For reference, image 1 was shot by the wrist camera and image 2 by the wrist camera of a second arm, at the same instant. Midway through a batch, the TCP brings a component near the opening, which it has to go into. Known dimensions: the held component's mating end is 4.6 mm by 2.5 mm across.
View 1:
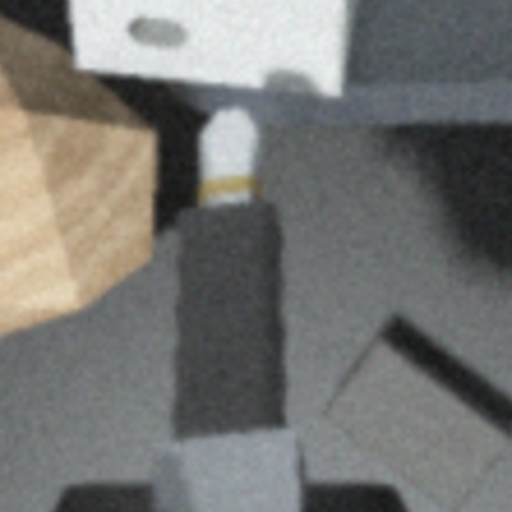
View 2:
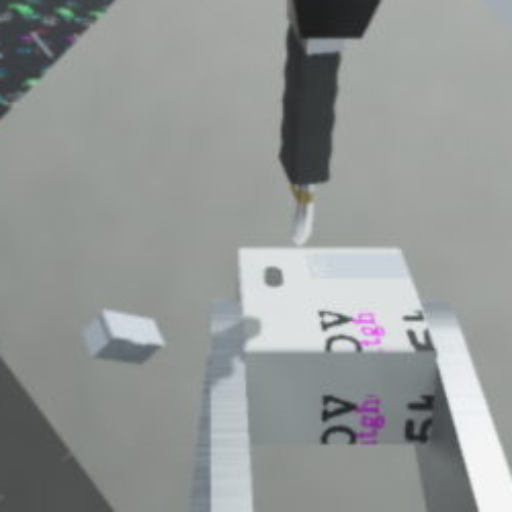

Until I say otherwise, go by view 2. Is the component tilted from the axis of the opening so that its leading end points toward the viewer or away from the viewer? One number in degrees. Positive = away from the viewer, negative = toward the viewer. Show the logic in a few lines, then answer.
Leading end at (298, 239)
30 mm back along its center line: (312, 52)
If it were straight, that would be at (306, 35)
The difference has a component of 13.7 px toward the viewer
At about 2.9 px/mm, that's 13.7 / 2.9 = 4.7 mm
Its back end leans asin(4.7 / 30) = 9° that way, so its leading end points away from the viewer
Final answer: +9
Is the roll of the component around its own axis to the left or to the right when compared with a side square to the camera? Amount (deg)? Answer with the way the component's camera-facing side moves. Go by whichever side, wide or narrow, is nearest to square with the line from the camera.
right, 19°
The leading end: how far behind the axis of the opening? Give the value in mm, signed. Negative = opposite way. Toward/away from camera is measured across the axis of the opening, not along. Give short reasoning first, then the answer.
View 2: leading end at (298, 239), opening at (273, 276)
View 1: leading end at (230, 115), opening at (157, 32)
Let g be the gap along the axis, d the offset away from view 2's camera, and s the offset to the right in view 2
s ≈ 3.4 mm
In view 2 it looks 5.1 mm out along the axis: 0.81 g + 0.59 d - 0.01 s = 5.1
In view 1 it looks 7.2 mm across the axis (right is positive): -0.99 d - 0.14 s = 7.2
Solving: g = 12.0 mm, d = -7.8 mm
Final answer: -7.8
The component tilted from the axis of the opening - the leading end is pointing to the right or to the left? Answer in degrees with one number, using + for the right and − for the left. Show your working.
Leading end at (298, 239)
30 mm back along its center line: (312, 52)
If it were straight, that would be at (306, 35)
The difference has a component of 6.3 px to the right
At about 8.04 px/mm, that's 6.3 / 8.04 = 0.8 mm
Its back end leans asin(0.8 / 30) = 2° that way, so its leading end points to the left
Final answer: -2
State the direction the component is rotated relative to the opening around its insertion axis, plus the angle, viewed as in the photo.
counterclockwise, 10°
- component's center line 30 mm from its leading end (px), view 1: (230, 422)
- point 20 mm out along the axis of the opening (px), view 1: (107, 199)
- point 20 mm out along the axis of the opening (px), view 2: (276, 157)
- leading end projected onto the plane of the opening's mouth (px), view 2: (295, 312)
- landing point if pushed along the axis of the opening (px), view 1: (254, 19)
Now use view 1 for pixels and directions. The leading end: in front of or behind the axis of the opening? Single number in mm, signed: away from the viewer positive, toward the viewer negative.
-4.2
